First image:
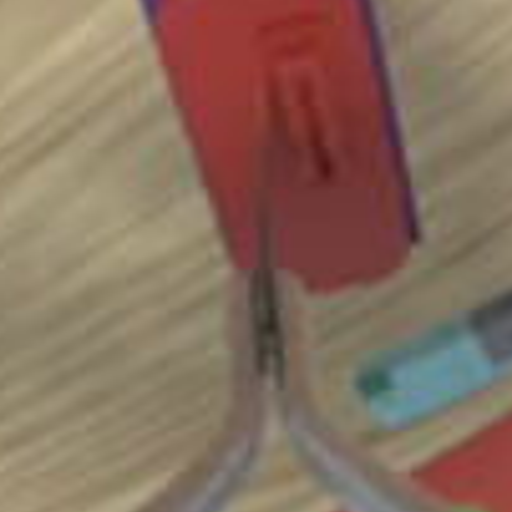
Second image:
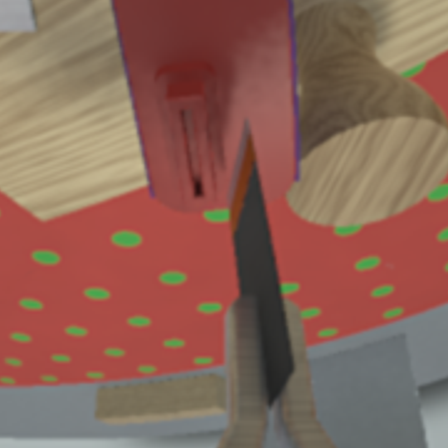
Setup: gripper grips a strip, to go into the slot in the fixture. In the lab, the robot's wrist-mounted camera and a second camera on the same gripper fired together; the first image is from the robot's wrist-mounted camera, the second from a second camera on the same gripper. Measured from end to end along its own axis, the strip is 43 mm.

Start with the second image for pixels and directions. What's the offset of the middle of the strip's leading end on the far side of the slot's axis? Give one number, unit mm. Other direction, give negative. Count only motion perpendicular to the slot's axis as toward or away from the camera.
1.1
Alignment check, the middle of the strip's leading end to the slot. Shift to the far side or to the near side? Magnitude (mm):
1.1 mm to the near side
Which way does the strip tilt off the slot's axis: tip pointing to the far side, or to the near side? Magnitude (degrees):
2.8° to the near side
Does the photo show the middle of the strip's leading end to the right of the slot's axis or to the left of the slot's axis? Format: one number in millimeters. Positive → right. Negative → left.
7.1
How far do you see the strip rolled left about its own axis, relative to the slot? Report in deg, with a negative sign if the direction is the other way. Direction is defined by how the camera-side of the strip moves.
-14.2
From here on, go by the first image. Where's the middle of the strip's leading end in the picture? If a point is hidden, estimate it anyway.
[260, 135]
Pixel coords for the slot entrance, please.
[314, 129]
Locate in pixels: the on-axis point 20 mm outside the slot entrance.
[330, 231]
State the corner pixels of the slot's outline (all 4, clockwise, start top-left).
[294, 77], [306, 74], [333, 177], [322, 179]
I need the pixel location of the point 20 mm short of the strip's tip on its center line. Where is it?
[263, 234]
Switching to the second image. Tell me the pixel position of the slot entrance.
[193, 156]
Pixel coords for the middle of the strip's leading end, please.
[237, 159]
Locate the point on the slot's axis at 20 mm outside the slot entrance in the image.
[194, 245]
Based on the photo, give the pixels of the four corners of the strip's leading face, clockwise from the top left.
[244, 119], [248, 119], [229, 196], [226, 196]
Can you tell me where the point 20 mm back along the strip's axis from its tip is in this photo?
[251, 253]
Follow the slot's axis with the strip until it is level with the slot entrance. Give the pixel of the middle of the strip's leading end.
[236, 157]
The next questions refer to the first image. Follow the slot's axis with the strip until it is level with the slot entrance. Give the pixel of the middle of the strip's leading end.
[260, 133]
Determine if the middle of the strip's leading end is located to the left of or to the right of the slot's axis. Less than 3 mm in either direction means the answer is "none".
left
